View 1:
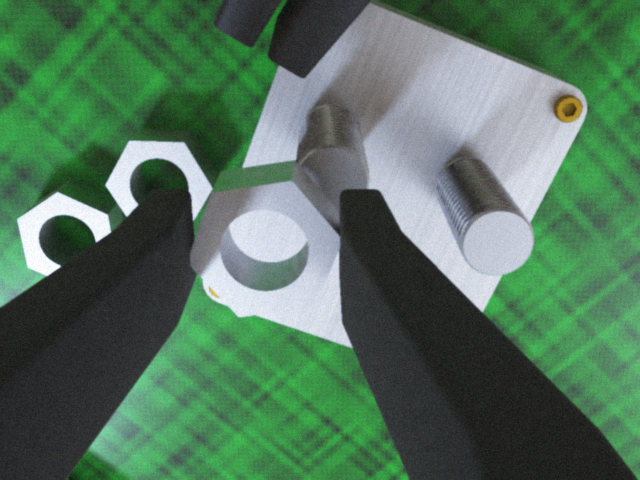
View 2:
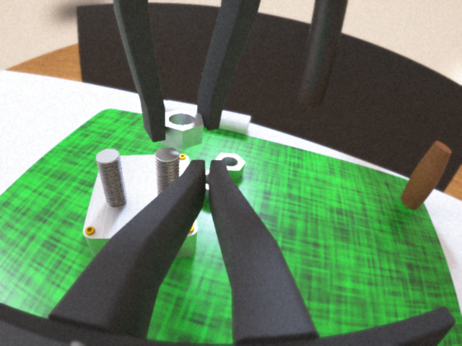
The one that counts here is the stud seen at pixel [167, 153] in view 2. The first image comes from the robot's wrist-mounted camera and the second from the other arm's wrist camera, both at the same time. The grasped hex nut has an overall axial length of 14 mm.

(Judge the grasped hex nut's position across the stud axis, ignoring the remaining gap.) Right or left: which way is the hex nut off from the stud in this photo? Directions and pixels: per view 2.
It's off to the right.

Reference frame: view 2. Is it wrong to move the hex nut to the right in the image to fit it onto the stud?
Yes

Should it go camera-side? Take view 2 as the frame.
Yes.
